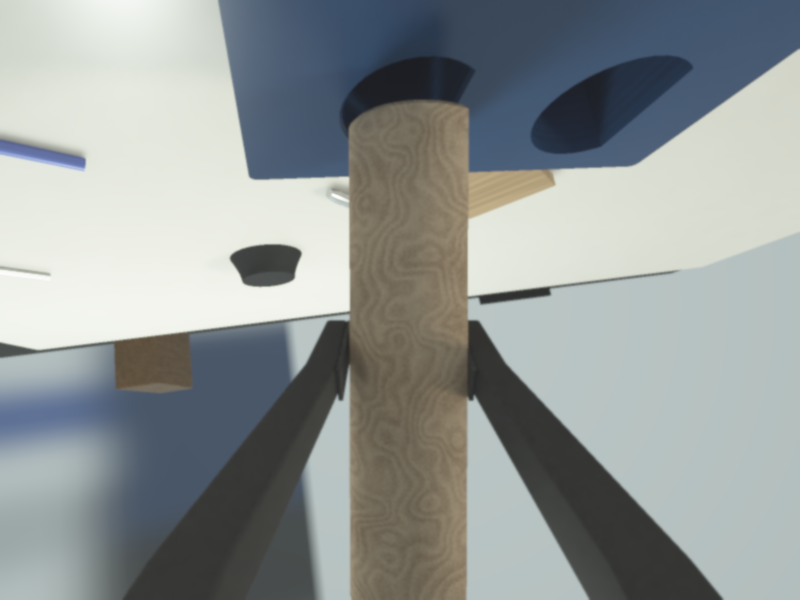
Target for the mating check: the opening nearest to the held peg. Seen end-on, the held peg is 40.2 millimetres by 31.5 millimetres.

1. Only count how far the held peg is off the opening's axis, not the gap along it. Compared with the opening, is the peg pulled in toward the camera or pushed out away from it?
Pulled in

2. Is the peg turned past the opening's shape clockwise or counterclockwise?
counterclockwise

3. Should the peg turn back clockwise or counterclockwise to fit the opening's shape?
clockwise

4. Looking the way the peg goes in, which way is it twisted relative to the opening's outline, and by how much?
Counterclockwise, 13.8°

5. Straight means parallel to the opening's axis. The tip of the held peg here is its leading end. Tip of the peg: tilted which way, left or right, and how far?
11.1° to the right

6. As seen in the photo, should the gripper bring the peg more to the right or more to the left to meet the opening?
It should bring it more to the left.

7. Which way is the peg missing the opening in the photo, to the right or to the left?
It's missing it to the right.

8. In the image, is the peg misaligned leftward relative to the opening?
No

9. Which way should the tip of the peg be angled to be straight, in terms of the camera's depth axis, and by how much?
Away from the camera, 11.7°
